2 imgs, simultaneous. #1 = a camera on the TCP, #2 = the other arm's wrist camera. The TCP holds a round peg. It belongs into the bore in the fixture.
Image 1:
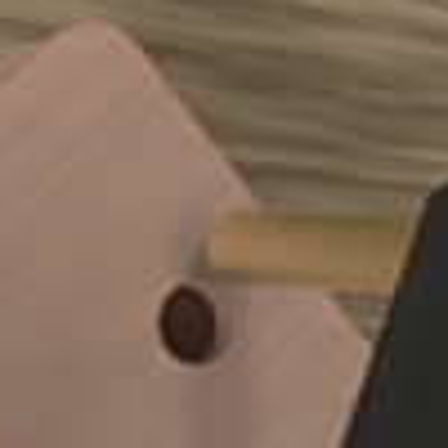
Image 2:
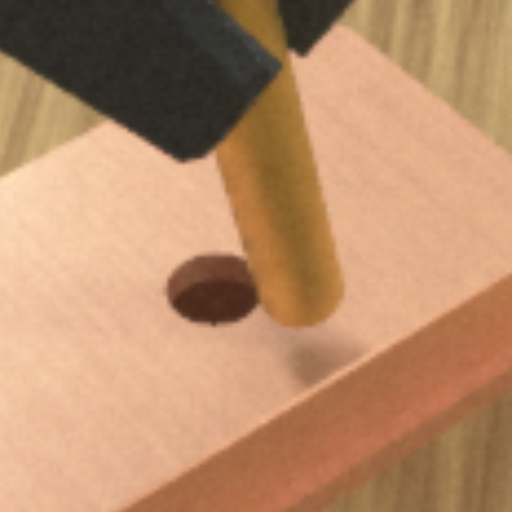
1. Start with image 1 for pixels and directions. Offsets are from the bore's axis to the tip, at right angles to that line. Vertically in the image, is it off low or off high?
High
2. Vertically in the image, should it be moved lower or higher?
Lower
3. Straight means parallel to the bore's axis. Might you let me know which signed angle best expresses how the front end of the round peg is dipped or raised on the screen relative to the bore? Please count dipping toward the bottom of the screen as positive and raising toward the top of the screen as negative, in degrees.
-8°
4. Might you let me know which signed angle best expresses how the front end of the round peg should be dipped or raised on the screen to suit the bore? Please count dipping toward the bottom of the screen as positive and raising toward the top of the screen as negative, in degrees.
+8°
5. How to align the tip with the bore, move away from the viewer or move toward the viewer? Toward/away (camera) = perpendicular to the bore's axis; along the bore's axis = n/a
Toward
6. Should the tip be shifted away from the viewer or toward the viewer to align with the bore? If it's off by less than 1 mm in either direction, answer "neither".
Toward
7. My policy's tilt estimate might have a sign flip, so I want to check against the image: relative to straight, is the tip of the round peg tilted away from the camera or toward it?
The tip is tilted toward the camera.
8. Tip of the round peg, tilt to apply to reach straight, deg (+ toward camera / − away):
-11°
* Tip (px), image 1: x=236, y=247
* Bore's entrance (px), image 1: x=196, y=323
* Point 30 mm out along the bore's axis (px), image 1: x=345, y=308
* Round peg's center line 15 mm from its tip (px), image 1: x=332, y=253
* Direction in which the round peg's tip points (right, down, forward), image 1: [-0.79, -0.03, 0.62]
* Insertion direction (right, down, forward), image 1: [-0.64, 0.10, 0.76]
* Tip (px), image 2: x=301, y=290
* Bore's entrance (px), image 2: x=215, y=288
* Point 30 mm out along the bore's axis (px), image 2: x=200, y=43
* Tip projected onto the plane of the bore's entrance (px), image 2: x=301, y=316
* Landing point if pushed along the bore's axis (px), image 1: x=220, y=249
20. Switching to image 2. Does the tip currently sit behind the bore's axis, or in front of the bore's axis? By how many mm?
4 mm in front
